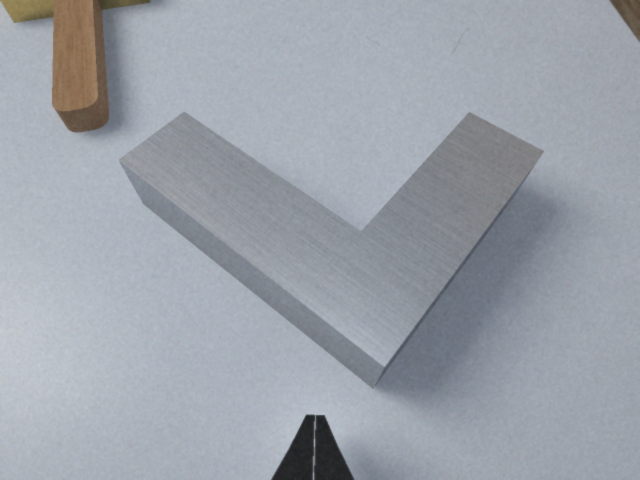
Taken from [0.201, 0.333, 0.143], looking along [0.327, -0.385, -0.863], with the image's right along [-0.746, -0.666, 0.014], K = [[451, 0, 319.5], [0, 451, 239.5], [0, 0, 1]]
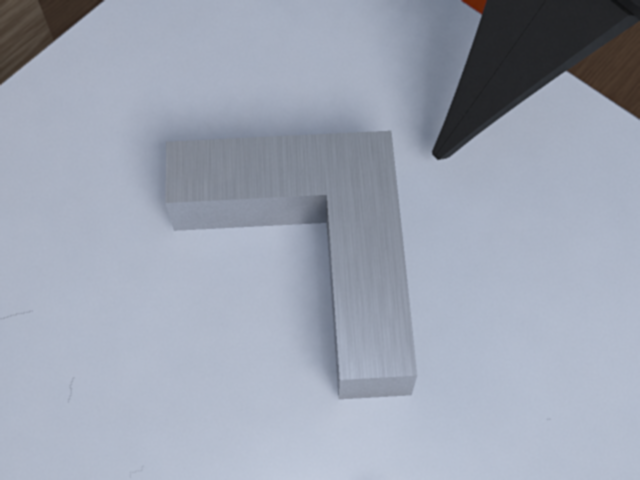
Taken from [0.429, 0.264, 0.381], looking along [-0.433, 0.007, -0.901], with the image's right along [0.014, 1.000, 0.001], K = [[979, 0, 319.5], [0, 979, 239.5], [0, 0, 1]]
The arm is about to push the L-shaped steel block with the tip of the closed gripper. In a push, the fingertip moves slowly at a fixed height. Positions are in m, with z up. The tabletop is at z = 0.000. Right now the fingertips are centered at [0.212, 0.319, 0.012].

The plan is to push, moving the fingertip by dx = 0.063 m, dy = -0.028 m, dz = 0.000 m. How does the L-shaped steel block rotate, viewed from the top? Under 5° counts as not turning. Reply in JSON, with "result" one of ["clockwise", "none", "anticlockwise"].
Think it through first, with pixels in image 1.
The push goes from [314, 427] to [232, 229].
In image 1, it goes mostly up.
The center of mass is at [340, 228].
The push's line passes left of the center of mass.
Pushing up, left of the center of mass, turns it clockwise.
Answer: {"result": "clockwise"}
